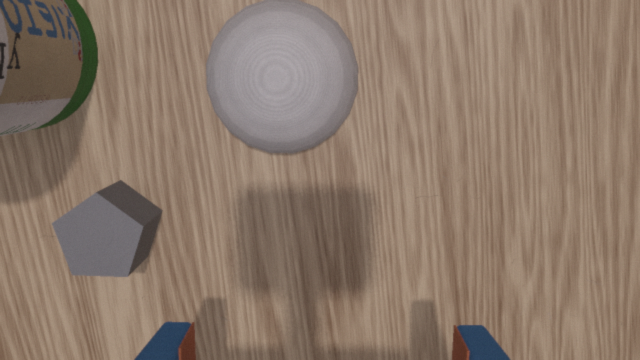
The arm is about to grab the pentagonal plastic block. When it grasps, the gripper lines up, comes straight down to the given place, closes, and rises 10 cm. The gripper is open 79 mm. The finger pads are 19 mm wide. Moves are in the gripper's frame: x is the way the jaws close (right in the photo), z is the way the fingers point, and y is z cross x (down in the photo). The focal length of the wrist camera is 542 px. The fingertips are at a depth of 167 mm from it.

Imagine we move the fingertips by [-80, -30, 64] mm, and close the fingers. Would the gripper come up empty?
No
